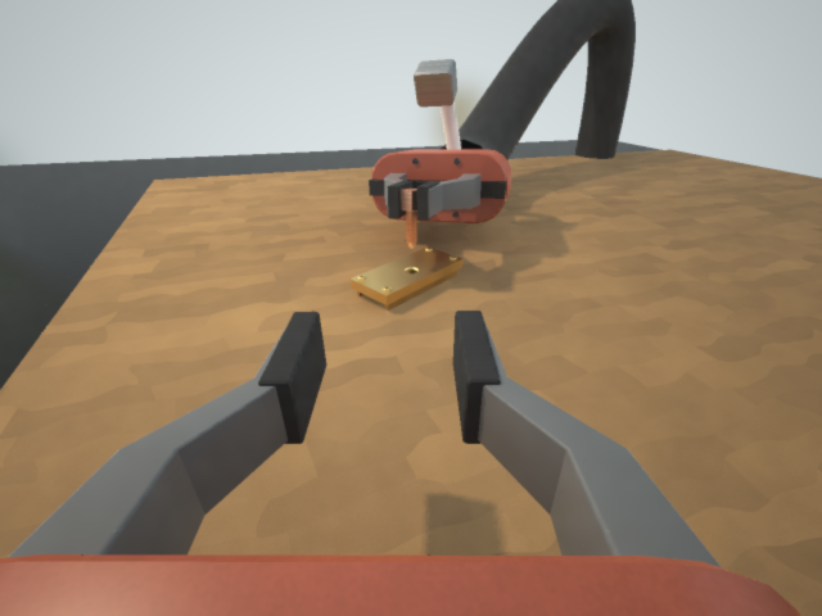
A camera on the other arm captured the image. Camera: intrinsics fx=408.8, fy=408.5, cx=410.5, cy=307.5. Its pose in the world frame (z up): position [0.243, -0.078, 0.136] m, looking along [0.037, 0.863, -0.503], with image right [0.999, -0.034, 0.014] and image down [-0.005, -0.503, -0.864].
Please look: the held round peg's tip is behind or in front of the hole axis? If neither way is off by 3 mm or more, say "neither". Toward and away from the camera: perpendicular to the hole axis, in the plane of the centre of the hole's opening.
neither

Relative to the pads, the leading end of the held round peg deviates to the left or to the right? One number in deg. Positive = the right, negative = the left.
0.0

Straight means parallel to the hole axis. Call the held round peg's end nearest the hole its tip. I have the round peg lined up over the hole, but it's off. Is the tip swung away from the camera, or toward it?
Toward the camera.

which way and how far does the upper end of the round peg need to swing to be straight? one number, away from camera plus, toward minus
-7.2°

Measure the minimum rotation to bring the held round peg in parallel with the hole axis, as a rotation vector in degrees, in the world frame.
[7, 1, 0]

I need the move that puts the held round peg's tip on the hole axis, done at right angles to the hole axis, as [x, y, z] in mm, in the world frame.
[0.2, -0.5, 0.0]

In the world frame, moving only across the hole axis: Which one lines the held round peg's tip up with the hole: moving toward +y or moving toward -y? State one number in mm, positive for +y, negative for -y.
-0.5

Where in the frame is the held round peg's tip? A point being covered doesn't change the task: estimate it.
(411, 247)

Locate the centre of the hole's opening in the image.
(411, 270)

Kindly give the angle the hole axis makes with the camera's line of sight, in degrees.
65.0°

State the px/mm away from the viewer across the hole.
0.6

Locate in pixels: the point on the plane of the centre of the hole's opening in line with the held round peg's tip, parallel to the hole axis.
(411, 270)

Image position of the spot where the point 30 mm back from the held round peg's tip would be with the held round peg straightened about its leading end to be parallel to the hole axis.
(412, 204)

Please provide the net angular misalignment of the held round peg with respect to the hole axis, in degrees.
7.4°
